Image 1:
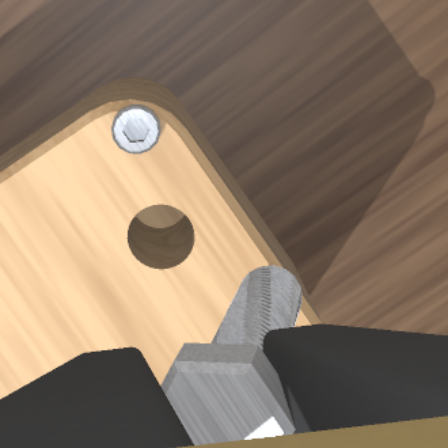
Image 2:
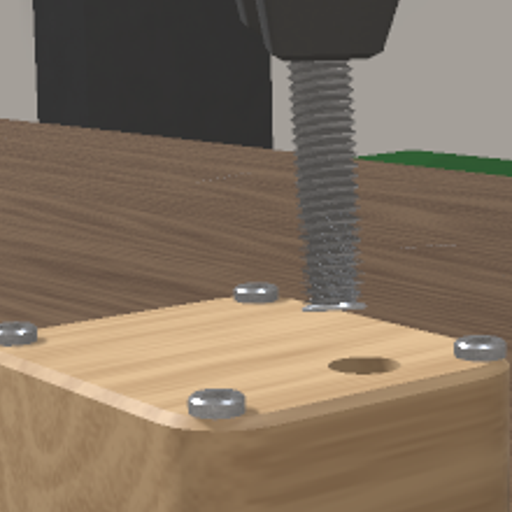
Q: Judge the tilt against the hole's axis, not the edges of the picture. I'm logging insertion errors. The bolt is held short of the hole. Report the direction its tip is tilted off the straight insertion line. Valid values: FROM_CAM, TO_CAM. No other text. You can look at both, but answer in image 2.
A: TO_CAM
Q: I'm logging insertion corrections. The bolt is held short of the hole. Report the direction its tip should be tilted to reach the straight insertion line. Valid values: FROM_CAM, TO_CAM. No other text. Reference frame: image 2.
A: FROM_CAM
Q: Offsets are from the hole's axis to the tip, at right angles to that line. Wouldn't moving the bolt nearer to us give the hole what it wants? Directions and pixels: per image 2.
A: No
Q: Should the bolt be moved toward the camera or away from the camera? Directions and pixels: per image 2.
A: away from the camera
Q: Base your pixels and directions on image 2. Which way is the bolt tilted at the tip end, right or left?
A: Right
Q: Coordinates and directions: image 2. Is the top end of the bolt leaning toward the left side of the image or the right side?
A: Left side
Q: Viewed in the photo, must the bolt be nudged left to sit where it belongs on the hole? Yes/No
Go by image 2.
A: No
